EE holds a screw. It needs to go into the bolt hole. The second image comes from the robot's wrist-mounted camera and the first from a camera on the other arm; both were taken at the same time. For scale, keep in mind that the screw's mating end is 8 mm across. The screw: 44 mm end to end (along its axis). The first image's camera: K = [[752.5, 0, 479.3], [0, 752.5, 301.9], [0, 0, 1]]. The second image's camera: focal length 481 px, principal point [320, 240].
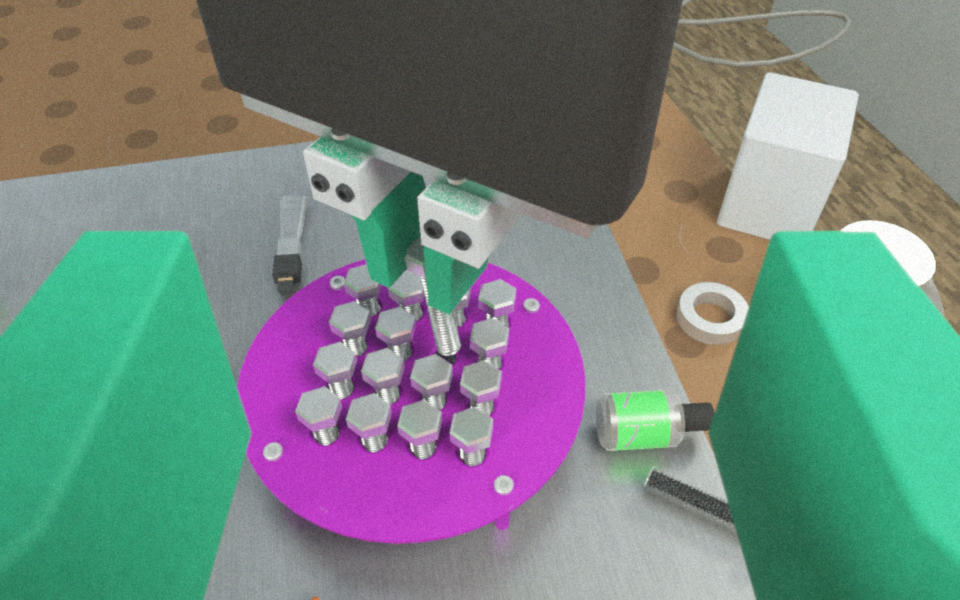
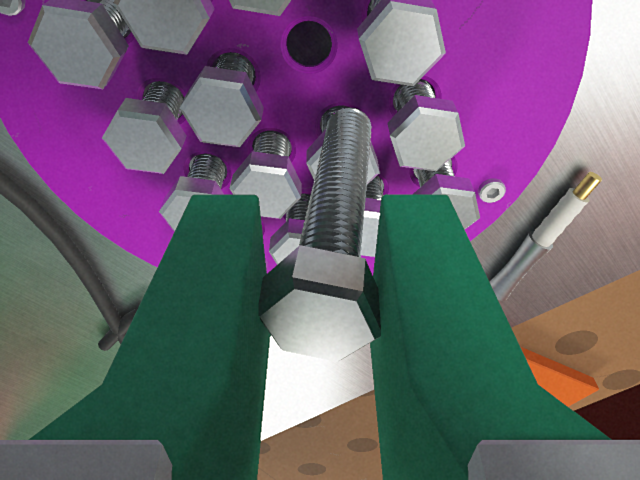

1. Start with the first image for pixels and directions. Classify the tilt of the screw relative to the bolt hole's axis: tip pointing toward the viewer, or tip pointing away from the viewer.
Toward
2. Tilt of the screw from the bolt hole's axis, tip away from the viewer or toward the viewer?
Toward
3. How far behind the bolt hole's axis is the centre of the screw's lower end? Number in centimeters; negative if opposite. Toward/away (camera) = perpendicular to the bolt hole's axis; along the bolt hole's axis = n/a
-1.02
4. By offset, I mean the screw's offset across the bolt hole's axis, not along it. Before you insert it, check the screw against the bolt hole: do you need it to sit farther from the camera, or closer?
Farther
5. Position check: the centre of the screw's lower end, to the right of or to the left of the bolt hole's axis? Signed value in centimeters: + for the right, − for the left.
0.18
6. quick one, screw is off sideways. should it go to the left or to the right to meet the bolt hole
to the left
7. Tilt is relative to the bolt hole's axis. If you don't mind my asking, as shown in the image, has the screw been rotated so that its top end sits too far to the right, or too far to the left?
Its top end sits 6° too far to the left.
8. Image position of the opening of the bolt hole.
[444, 356]
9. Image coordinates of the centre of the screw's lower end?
[448, 347]
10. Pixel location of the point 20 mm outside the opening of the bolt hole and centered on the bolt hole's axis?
[441, 321]
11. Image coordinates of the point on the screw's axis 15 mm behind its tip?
[442, 316]
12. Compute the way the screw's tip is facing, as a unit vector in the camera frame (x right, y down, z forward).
[0.11, 0.70, 0.71]
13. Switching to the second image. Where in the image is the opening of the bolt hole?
[308, 46]
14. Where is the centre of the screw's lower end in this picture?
[349, 127]
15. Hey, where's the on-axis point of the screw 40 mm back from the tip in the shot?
[321, 299]
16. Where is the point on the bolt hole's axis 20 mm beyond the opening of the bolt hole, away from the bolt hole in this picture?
[306, 91]
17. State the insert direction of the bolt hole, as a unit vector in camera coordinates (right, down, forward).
[0.00, -0.67, 0.74]
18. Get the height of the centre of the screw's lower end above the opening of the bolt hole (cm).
1.87 cm
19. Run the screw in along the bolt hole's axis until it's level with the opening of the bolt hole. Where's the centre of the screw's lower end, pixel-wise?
[345, 82]
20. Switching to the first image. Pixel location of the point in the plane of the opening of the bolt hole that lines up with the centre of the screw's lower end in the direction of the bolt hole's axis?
[450, 379]
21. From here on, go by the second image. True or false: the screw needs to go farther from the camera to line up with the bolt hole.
False
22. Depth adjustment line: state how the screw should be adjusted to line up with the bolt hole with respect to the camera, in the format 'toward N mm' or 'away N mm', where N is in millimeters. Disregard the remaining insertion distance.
toward 7.6 mm
